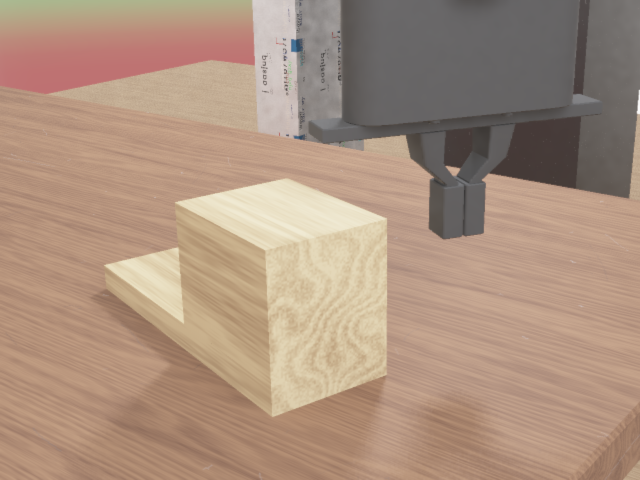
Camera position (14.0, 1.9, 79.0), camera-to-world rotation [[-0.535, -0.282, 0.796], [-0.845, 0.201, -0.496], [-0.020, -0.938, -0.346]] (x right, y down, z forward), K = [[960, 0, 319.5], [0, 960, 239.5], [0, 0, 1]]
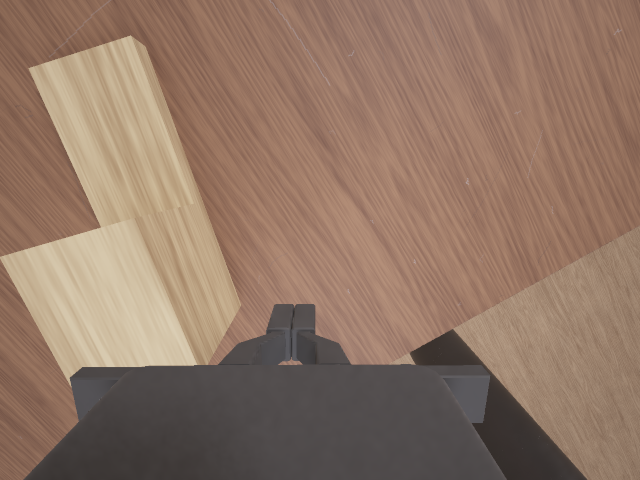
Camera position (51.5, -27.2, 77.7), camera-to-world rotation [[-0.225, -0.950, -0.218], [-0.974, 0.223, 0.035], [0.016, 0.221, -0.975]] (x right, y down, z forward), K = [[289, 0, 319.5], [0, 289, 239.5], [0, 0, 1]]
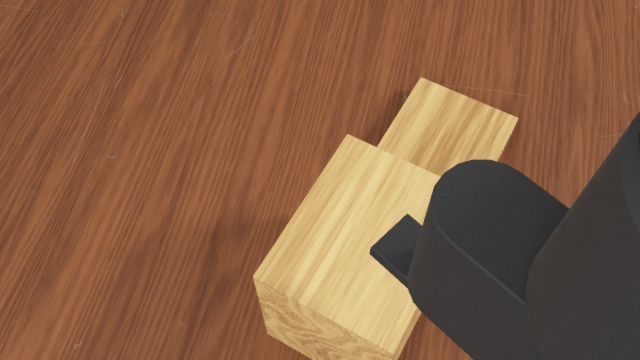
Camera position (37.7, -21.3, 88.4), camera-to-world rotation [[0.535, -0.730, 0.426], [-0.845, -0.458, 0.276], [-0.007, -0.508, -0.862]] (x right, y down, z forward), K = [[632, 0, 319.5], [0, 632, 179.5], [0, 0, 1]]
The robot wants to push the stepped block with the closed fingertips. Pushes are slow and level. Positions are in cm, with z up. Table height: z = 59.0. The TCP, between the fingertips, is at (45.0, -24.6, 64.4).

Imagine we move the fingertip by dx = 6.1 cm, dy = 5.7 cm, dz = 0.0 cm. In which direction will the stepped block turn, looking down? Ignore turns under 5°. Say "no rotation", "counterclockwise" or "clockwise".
counterclockwise

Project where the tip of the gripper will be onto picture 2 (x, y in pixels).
(141, 225)

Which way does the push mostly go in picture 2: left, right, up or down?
left

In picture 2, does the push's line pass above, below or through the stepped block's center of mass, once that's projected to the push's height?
Above it

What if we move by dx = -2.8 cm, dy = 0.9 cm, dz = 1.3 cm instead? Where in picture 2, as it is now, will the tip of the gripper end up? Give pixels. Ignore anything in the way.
(289, 387)

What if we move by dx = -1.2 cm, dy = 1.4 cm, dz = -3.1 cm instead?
(281, 316)
